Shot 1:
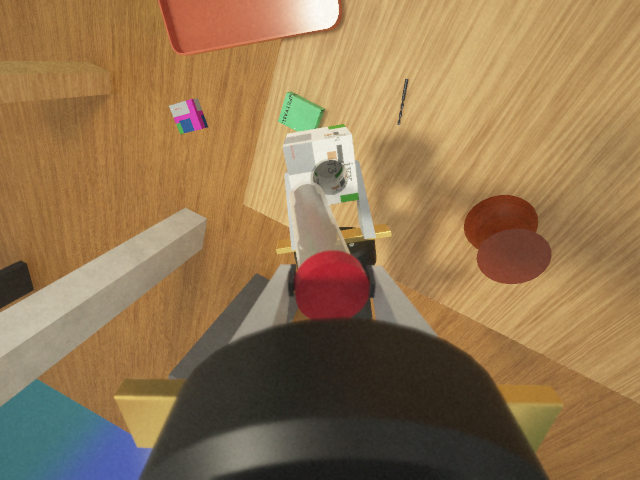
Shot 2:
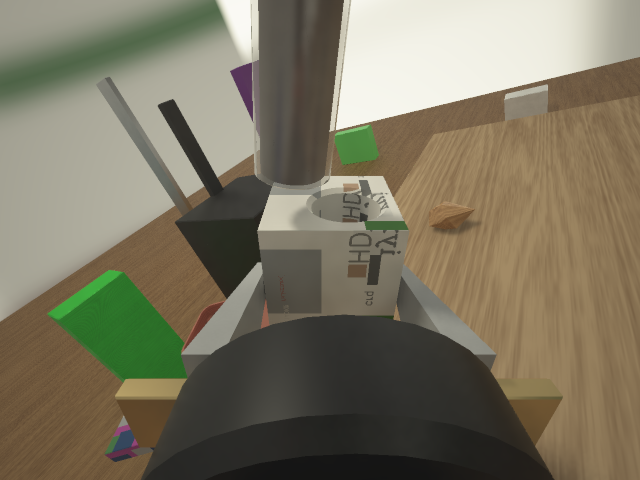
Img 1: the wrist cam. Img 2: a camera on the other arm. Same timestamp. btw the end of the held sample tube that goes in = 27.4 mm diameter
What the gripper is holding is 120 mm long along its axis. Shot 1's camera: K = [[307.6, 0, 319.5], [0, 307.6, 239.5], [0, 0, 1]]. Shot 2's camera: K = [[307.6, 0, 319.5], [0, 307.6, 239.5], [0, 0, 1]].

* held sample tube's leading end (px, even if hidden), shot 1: (306, 197)
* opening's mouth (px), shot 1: (330, 178)
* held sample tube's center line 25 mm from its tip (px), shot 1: (310, 210)
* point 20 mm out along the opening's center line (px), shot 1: (332, 186)
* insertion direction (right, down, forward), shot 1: [-0.03, -0.47, 0.88]
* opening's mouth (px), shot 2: (346, 203)
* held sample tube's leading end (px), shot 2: (292, 175)
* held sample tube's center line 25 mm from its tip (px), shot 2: (296, 102)
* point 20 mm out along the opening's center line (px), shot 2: (348, 155)
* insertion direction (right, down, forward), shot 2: [0.00, 0.84, 0.54]
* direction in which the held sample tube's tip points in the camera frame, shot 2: [-0.10, 0.83, 0.56]
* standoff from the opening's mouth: 14.7 mm
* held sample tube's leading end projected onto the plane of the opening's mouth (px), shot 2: (294, 211)
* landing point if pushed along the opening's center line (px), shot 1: (306, 191)
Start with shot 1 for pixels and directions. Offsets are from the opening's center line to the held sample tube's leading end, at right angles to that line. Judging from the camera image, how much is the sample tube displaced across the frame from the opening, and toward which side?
20.3 mm toward the left
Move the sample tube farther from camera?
No
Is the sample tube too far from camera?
Yes
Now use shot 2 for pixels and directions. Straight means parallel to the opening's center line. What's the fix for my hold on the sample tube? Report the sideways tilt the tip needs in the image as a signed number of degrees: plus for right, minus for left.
5.5°
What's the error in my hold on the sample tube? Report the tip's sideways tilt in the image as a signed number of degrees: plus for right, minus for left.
-5.5°
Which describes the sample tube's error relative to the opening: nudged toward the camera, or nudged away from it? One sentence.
It's nudged toward the camera.
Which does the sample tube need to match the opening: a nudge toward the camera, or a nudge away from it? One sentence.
It needs a nudge away from the camera.
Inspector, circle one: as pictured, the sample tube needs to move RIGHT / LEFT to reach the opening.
Right
